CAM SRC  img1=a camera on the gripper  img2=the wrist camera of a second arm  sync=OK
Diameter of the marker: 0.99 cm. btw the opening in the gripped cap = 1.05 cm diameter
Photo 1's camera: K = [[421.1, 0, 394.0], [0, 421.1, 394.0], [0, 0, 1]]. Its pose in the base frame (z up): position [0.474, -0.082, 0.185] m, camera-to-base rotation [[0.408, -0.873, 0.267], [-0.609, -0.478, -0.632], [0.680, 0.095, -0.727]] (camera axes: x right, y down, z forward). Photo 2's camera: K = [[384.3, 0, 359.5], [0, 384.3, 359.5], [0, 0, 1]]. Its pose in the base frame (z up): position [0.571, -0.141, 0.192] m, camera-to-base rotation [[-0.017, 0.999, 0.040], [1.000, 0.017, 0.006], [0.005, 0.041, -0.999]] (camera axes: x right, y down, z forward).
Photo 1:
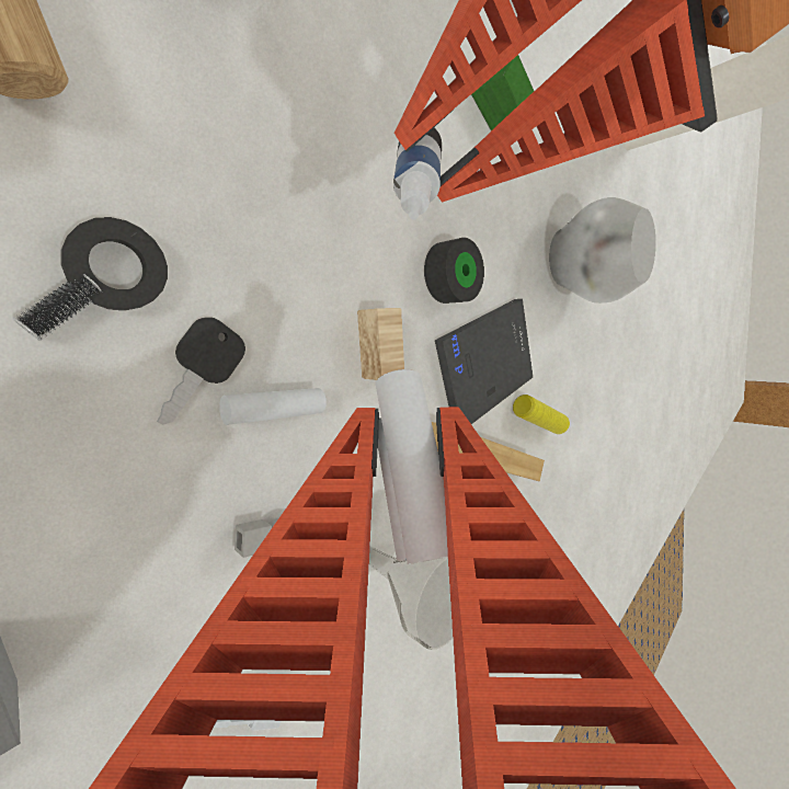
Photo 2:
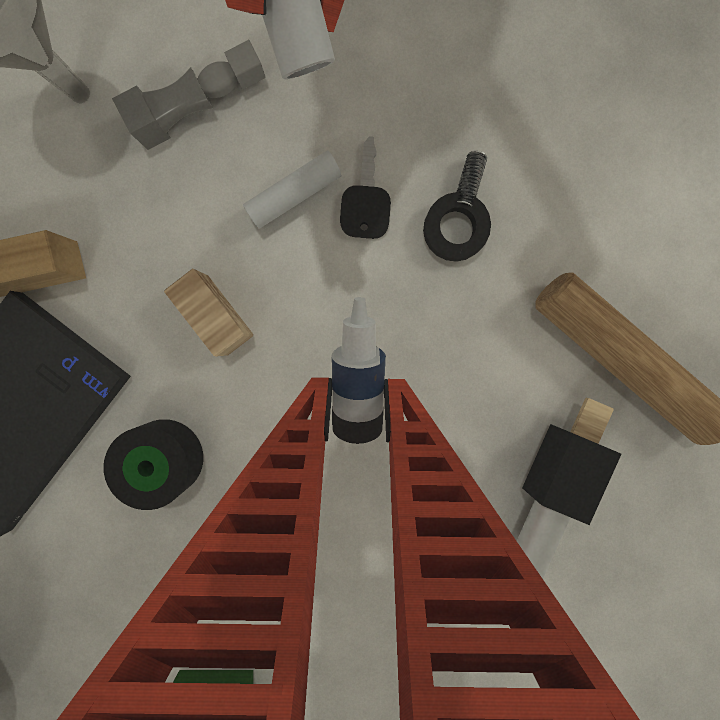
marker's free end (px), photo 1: [413, 215]
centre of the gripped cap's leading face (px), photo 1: [398, 379]
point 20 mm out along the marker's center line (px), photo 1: [409, 258]
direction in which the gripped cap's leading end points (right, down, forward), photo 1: [-0.18, -0.90, 0.39]
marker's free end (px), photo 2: [359, 298]
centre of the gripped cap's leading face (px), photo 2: [308, 70]
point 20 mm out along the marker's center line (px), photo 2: [361, 218]
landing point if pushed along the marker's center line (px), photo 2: [316, 286]
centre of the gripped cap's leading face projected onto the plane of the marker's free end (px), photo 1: [409, 259]
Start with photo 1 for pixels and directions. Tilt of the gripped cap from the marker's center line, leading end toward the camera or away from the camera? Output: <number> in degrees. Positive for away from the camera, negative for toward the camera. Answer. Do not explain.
-9.6
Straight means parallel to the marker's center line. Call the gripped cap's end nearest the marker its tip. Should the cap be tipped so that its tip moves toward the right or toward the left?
Its tip should move toward the right.
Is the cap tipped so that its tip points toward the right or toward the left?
Its tip points toward the left.
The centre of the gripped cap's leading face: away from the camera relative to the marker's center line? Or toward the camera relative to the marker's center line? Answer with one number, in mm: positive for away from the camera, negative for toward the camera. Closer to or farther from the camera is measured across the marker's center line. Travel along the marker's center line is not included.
16.4
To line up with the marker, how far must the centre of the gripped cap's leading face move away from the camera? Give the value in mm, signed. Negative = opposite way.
-16.4
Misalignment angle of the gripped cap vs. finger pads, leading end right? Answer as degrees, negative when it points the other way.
-10.5
